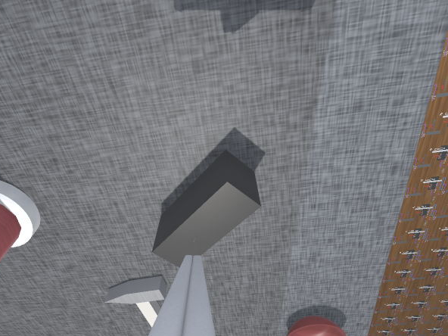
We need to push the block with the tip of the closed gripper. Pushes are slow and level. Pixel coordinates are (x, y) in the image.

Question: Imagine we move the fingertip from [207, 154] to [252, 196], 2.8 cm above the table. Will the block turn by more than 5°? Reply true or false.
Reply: true
